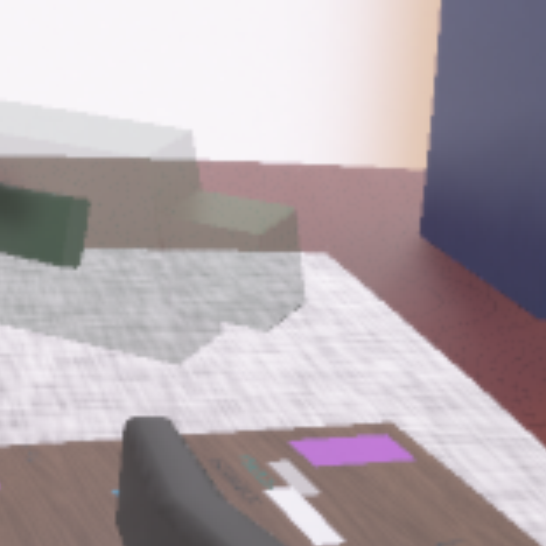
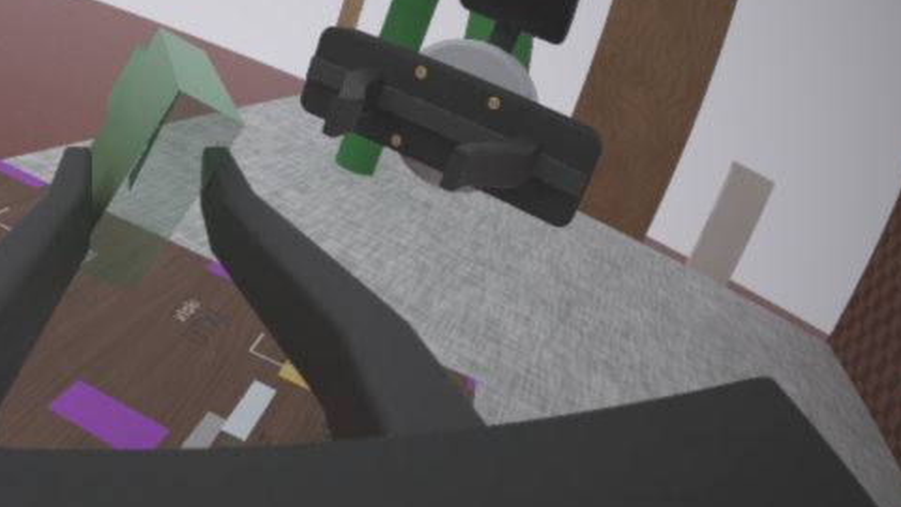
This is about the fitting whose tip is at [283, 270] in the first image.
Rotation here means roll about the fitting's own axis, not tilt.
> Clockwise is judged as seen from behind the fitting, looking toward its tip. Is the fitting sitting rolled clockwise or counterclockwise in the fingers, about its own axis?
clockwise
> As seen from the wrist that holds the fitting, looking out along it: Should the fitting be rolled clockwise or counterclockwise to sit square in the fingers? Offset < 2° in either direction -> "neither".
counterclockwise
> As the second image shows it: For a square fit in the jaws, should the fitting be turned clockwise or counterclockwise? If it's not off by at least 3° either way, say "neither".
counterclockwise
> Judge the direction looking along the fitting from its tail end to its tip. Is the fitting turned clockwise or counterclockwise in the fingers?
clockwise
